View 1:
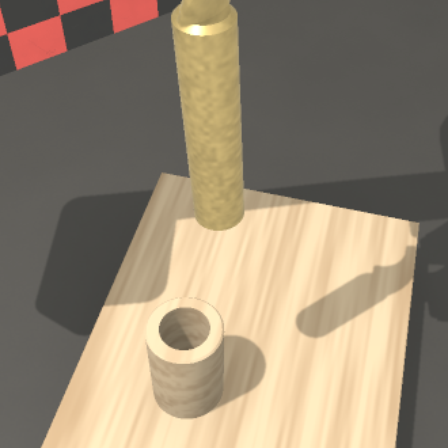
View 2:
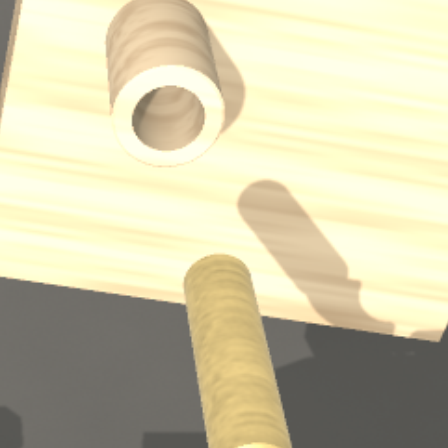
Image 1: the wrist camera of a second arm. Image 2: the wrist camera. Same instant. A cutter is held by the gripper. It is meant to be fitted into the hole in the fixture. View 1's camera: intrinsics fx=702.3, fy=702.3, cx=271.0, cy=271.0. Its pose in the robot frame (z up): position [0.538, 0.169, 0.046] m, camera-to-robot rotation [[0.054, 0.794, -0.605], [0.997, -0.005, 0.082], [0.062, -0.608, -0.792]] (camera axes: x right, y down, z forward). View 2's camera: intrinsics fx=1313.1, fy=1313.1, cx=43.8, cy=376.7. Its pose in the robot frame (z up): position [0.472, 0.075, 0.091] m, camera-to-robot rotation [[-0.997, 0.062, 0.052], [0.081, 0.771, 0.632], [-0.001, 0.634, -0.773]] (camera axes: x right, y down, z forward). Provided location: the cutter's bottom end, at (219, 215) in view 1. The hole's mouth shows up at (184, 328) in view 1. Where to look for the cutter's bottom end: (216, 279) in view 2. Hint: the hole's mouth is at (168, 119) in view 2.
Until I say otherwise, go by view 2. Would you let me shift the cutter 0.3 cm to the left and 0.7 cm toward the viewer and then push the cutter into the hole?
Not yet. Swing the cutter's tail end 3° away from the viewer, pivoting on its leading end. Then make that move, and push it straight in.
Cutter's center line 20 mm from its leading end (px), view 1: (212, 122)
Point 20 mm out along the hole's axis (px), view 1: (180, 265)
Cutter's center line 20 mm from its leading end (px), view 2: (235, 374)
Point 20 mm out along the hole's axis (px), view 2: (179, 195)
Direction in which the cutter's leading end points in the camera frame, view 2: [0.00, -0.59, 0.81]
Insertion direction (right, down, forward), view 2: [0.00, -0.63, 0.77]
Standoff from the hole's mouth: 2.9 cm
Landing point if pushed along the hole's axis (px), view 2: (195, 160)
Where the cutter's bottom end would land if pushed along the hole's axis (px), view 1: (219, 312)
